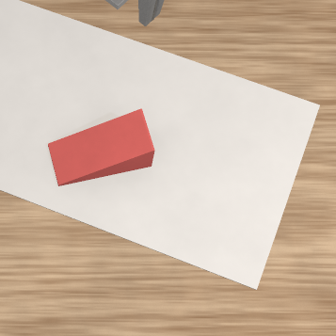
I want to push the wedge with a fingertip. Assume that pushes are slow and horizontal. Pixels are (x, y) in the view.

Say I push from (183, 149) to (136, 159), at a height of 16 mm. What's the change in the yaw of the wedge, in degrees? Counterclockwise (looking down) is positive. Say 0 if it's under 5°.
-20

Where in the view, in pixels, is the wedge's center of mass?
(113, 147)
